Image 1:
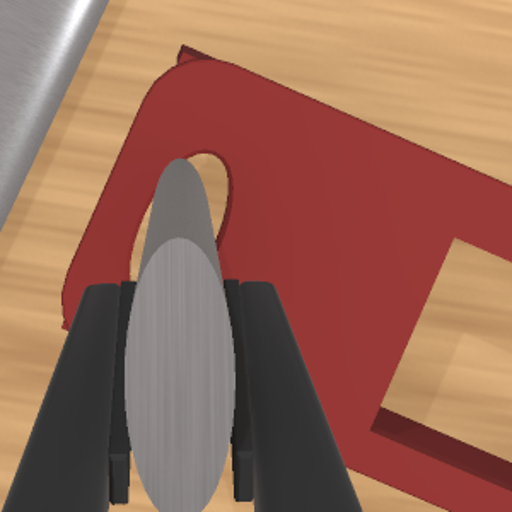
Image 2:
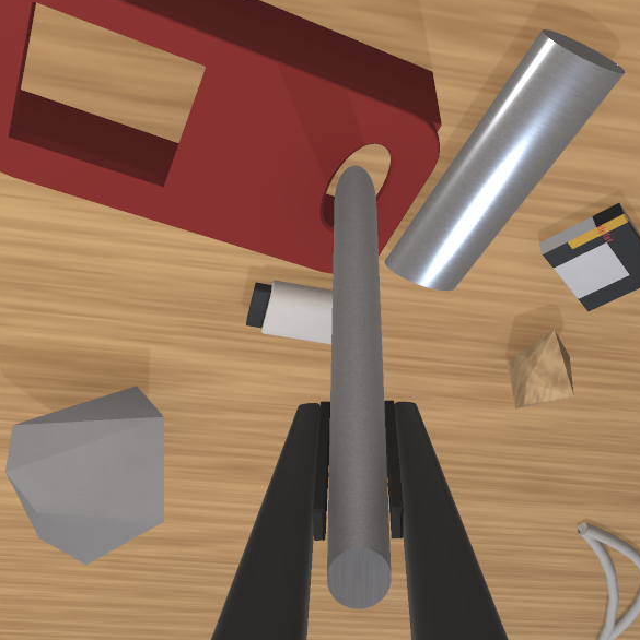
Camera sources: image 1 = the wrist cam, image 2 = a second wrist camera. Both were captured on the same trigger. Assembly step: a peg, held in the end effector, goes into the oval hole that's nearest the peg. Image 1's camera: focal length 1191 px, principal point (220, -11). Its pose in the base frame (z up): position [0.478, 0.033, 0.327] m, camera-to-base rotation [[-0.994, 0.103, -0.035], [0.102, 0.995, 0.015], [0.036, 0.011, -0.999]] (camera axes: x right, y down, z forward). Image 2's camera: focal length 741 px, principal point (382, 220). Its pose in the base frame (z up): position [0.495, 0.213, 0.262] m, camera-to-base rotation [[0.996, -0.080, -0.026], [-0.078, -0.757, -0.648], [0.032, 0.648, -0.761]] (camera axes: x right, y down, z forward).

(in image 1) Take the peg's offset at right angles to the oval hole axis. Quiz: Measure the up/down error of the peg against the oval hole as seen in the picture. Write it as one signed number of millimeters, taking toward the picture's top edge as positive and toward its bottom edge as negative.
+0.7 mm
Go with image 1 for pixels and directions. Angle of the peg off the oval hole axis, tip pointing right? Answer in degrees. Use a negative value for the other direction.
0
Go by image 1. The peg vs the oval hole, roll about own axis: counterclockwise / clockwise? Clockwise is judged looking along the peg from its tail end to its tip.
Counterclockwise
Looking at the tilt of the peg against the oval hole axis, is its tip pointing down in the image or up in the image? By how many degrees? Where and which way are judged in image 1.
Down, 4 degrees
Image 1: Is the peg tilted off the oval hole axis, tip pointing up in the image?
No
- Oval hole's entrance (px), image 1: (179, 233)
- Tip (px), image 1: (180, 236)
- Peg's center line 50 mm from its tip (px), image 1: (180, 287)
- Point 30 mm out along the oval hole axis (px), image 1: (179, 271)
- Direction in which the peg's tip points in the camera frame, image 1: [-0.03, 0.06, 1.00]
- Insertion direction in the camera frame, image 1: [-0.04, -0.01, 1.00]
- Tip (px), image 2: (355, 206)
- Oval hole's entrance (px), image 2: (356, 190)
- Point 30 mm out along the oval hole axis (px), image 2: (356, 262)
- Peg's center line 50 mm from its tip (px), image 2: (356, 353)
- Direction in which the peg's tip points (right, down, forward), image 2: [-0.03, -0.70, 0.71]
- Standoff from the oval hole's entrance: 6.2 mm
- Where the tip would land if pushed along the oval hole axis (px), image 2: (355, 192)
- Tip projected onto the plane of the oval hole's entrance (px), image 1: (180, 229)
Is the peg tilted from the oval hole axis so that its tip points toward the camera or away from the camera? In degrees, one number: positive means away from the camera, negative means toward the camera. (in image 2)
-4
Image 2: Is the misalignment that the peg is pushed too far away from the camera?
Yes
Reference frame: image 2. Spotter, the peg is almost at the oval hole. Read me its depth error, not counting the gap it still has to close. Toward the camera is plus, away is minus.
-0.7 mm
